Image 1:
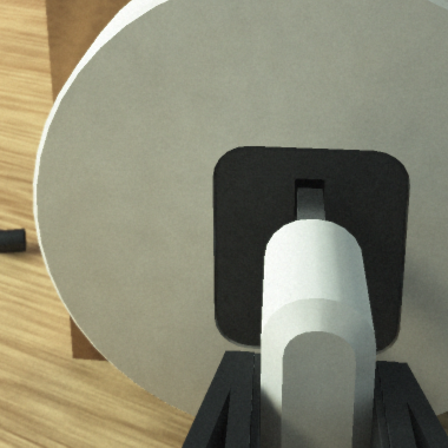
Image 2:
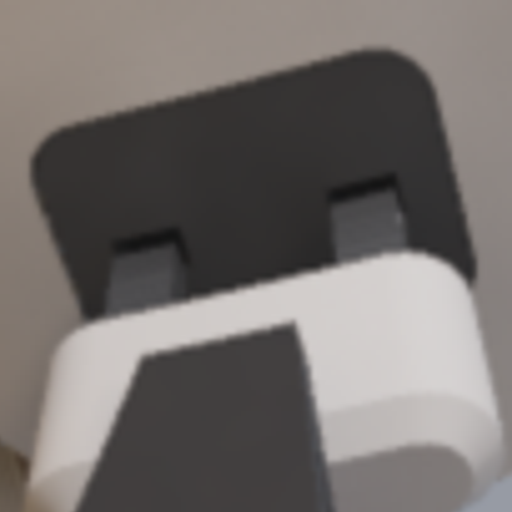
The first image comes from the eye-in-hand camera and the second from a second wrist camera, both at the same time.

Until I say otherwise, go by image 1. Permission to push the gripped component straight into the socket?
Yes. It's lined up and straight, so slide it straight in.
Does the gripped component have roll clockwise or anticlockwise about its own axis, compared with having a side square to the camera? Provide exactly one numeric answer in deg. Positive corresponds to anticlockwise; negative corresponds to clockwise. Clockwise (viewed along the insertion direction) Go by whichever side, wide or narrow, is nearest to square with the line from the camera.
-4
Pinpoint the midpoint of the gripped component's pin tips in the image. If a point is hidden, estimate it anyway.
(307, 261)
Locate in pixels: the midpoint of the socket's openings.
(307, 254)
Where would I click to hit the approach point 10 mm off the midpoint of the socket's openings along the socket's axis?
(309, 290)
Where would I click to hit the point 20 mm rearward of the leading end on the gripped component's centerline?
(311, 339)
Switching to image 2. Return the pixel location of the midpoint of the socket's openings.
(257, 228)
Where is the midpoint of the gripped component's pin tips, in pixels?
(257, 239)
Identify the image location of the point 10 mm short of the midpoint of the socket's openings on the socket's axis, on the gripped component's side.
(257, 286)
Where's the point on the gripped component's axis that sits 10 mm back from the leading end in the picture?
(258, 299)
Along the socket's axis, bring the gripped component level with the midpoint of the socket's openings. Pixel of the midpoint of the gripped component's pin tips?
(257, 228)
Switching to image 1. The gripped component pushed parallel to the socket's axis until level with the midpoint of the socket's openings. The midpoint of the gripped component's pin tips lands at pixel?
(307, 254)
